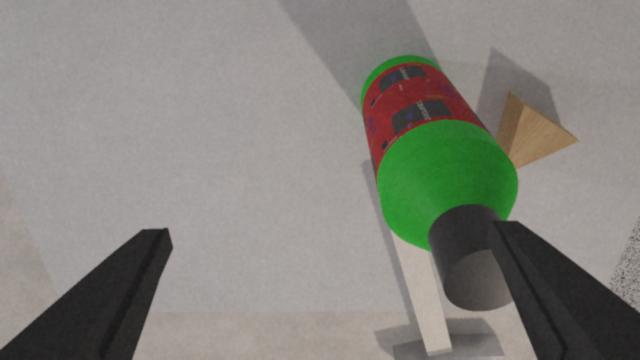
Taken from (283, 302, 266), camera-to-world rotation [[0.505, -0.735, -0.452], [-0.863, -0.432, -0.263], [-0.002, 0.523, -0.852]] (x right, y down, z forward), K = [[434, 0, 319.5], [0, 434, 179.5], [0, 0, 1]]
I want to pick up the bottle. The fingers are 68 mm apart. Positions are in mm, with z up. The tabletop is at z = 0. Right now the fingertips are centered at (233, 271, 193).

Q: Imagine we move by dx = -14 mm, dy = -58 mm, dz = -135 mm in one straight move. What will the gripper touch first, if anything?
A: The bottle
